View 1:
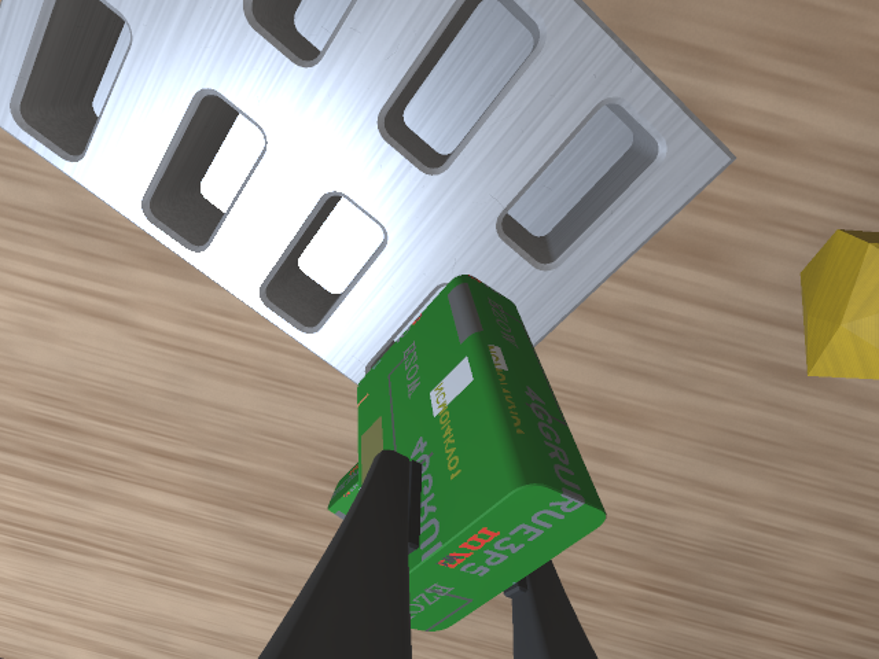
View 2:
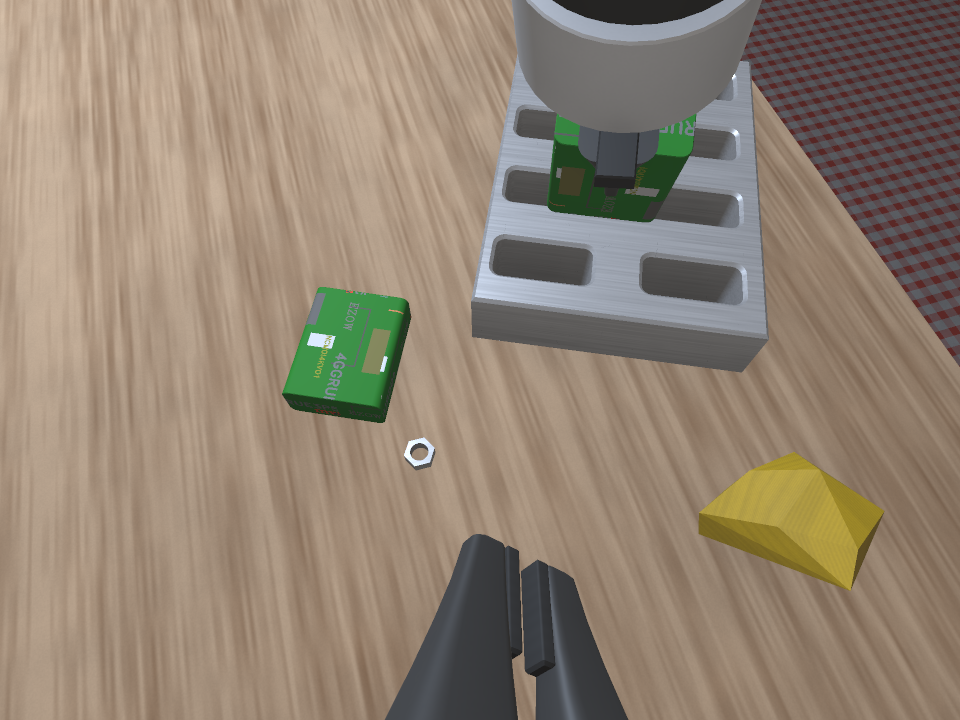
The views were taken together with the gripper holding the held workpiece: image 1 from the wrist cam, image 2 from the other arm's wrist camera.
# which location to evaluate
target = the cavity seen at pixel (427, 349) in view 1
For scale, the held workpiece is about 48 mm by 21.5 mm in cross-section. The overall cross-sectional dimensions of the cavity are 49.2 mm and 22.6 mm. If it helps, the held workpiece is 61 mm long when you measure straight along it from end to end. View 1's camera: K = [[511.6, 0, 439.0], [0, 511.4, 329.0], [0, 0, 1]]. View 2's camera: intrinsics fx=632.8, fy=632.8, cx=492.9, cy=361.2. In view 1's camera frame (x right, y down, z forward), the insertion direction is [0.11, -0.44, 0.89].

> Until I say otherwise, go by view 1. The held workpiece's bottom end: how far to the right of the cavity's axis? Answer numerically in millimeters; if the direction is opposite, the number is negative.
2
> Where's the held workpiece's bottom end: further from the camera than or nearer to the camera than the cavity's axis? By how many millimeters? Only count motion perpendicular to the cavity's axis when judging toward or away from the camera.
23 mm nearer
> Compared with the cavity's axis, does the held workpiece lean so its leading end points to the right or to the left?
left
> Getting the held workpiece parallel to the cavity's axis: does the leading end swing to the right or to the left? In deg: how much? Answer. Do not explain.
17° right
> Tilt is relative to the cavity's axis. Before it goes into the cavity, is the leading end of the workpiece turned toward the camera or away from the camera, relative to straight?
toward
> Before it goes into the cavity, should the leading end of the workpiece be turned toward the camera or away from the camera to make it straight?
away
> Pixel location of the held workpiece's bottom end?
[434, 350]
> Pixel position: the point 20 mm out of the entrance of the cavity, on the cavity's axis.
[419, 377]
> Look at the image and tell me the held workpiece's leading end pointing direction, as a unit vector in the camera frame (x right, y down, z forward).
[-0.13, -0.61, 0.78]
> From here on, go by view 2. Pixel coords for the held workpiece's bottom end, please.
[602, 194]
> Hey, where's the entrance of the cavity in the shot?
[543, 259]
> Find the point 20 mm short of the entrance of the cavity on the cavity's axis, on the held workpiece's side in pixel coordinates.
[546, 234]
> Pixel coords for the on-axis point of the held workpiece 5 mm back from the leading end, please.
[604, 189]
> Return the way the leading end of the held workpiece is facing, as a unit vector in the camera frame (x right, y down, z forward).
[0.04, 0.16, 0.99]
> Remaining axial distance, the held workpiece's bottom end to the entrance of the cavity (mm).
42 mm
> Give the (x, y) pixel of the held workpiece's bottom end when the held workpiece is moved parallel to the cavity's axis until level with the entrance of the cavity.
[588, 252]
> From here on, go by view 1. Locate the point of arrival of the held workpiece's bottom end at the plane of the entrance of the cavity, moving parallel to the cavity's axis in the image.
[449, 293]
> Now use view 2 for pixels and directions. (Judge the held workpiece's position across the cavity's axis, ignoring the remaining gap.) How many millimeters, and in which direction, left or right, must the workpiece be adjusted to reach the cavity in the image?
21 mm, left
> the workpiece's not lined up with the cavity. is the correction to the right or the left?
to the left
